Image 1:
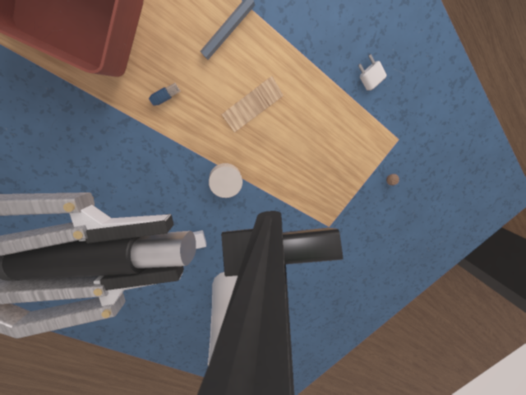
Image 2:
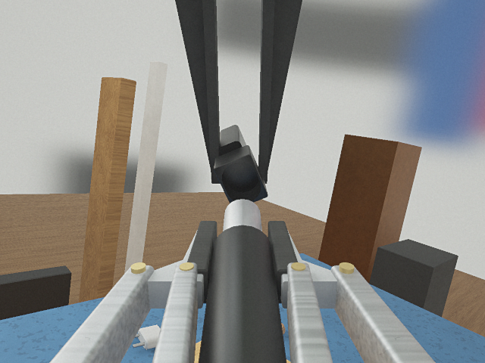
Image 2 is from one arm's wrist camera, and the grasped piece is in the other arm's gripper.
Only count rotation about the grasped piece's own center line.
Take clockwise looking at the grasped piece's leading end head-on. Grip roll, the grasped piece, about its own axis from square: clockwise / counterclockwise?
counterclockwise
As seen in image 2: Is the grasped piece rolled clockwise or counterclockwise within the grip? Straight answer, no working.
counterclockwise
